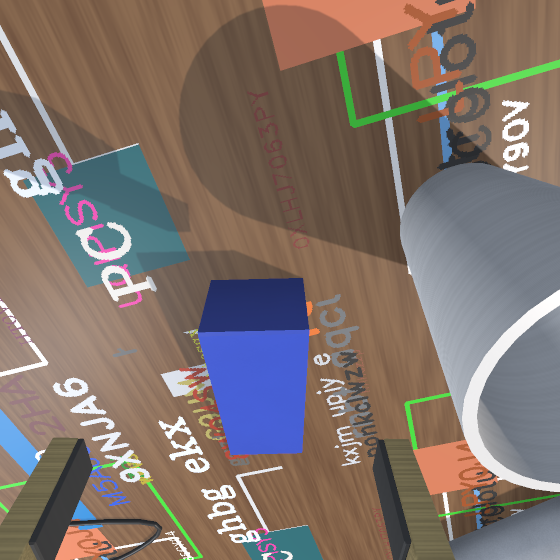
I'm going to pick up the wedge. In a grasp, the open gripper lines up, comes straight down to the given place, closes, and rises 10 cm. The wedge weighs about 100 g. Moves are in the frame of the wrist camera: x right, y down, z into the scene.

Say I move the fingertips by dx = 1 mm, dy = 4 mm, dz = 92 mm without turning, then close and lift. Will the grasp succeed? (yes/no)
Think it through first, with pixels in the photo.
Open fingertips: (175, 384) and (336, 385)
Their height above the table: 15 mm
Way in: clear.
The fingers overlap it by 12 mm from their tips.
Width at the pads: 42 mm
Once gripped, the pads press on it head-on.
Weight: about 100 g
Center of mass: (260, 368), 10 mm horizontally from the middle of where it's gripped
The pads can hold that.
Answer: yes

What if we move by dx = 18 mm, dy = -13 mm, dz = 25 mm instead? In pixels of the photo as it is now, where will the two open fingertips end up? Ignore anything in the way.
(175, 382) and (409, 384)

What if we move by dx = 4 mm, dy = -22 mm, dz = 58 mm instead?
(161, 342) and (353, 344)

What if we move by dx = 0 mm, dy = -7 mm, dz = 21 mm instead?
(117, 405) and (360, 406)

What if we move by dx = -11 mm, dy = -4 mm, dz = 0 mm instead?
(50, 440) and (337, 441)
